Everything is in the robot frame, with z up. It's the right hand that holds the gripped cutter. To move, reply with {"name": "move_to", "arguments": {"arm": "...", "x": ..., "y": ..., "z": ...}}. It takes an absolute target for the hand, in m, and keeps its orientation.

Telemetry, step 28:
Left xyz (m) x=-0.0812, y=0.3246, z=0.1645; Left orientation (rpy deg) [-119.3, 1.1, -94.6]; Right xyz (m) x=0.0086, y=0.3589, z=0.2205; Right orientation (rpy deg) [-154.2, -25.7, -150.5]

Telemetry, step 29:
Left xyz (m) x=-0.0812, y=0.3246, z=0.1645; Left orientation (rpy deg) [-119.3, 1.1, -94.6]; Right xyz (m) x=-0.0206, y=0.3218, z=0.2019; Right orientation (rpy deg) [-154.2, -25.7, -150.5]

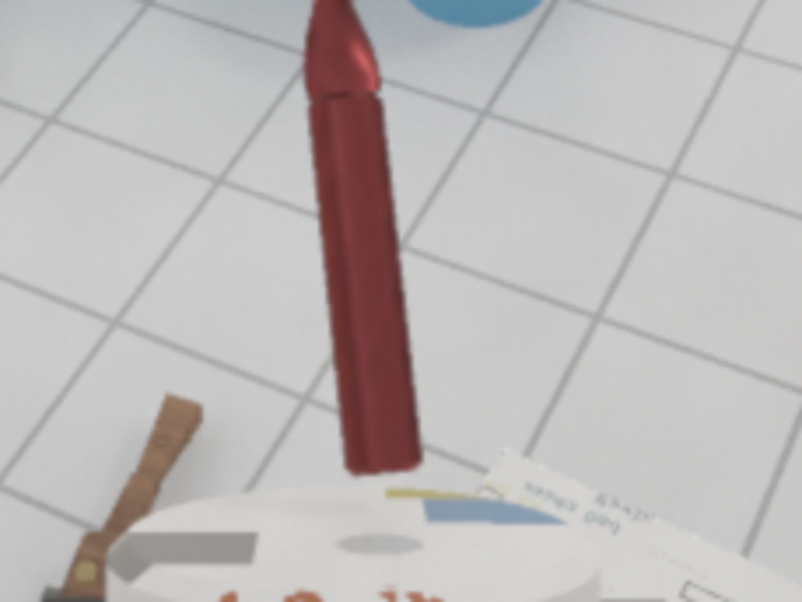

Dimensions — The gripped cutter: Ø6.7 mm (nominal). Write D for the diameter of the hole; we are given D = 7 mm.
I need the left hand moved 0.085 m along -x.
{"name": "move_to", "arguments": {"arm": "left", "x": -0.1662, "y": 0.3246, "z": 0.1645}}
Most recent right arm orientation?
[-154.2, -25.7, -150.5]
